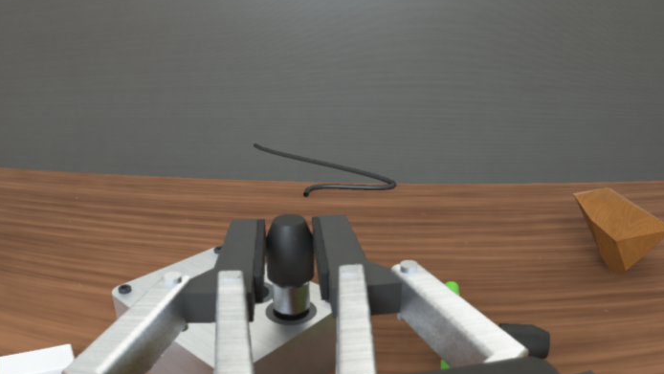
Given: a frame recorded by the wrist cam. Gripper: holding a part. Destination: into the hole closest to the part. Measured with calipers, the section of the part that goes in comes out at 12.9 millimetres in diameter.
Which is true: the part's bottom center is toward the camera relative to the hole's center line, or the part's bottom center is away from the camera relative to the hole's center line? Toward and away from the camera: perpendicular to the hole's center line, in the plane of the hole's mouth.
Toward

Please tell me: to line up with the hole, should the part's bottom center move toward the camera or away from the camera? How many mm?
Away, 3 mm

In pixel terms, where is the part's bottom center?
(291, 308)

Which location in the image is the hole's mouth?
(291, 310)

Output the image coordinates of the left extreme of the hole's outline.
(272, 311)

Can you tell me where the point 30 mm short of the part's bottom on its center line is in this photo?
(289, 232)

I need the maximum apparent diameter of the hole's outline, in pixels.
37 px

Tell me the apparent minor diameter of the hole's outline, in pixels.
20 px

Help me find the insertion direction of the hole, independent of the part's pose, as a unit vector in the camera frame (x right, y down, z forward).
[0.05, 0.98, 0.21]

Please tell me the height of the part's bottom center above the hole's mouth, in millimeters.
3 mm

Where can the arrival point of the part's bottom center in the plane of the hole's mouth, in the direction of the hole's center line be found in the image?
(291, 315)
